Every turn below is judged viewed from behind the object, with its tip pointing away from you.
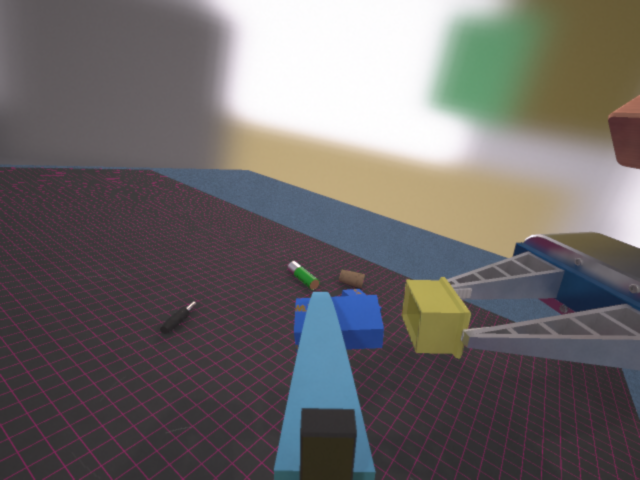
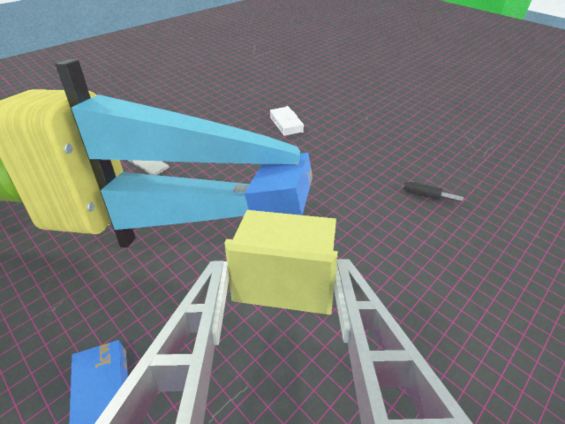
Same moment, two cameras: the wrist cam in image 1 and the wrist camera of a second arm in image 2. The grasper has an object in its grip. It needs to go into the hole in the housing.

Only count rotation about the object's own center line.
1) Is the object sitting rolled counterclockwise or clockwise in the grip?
clockwise
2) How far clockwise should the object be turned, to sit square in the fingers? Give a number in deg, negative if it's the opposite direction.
-11
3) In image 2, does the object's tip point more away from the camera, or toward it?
toward
